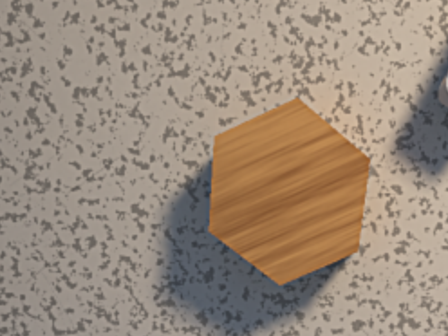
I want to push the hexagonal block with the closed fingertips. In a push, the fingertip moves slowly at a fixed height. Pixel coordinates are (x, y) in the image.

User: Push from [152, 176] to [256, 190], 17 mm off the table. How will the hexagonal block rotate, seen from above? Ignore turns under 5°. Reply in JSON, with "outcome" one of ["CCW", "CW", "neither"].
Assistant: {"outcome": "neither"}

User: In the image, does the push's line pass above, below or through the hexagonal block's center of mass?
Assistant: Through it
